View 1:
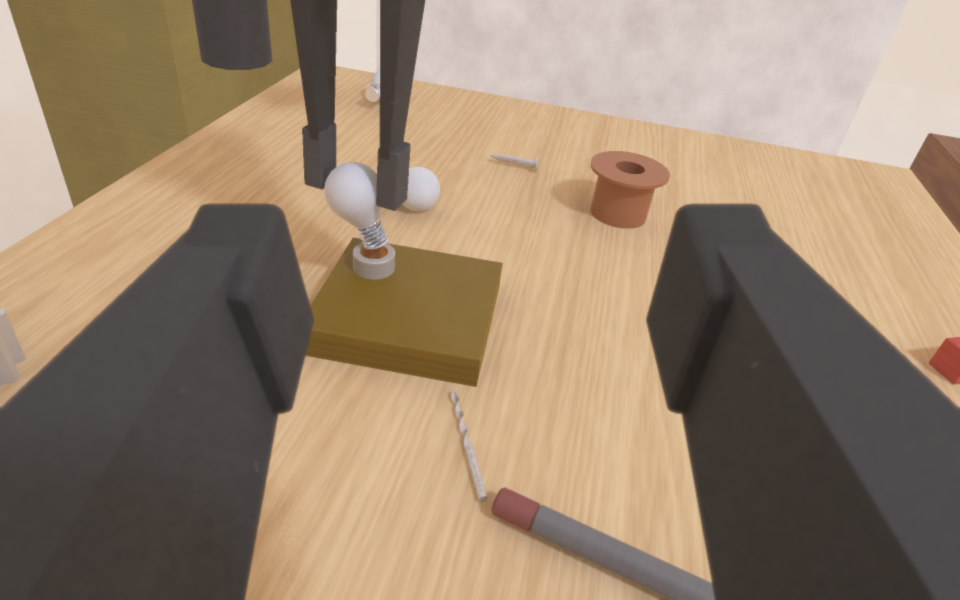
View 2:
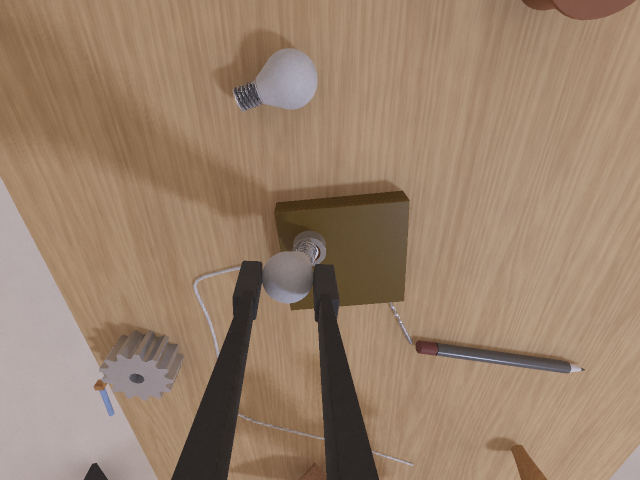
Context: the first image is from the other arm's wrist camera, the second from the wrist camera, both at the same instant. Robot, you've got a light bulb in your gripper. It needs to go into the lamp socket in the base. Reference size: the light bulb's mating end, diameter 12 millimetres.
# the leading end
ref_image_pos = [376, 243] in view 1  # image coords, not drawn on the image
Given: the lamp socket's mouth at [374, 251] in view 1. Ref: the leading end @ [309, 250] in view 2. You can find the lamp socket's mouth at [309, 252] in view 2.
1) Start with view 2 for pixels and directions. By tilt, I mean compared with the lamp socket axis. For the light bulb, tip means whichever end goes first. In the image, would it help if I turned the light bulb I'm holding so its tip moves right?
No

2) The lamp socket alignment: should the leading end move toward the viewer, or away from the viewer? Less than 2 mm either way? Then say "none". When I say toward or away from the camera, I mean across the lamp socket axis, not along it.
Away

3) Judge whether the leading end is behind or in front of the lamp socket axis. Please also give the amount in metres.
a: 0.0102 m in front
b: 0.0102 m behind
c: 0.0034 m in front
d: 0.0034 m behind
c

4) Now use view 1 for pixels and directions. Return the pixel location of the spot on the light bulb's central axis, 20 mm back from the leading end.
[360, 205]

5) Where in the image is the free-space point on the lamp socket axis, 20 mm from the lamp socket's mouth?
[374, 213]

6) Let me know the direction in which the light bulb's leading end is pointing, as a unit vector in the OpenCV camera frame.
[0.29, 0.81, 0.51]

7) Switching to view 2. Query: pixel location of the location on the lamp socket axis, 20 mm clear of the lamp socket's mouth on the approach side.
[309, 273]

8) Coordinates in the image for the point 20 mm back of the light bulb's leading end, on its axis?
[294, 269]

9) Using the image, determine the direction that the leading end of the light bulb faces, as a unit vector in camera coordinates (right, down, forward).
[0.38, -0.47, 0.79]

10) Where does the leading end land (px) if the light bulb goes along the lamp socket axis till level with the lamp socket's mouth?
[309, 247]

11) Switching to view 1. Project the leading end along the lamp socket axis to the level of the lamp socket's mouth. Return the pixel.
[376, 247]

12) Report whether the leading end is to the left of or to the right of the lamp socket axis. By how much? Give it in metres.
0.0013 m right

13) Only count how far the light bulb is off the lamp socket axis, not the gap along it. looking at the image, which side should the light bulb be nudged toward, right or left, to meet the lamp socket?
left
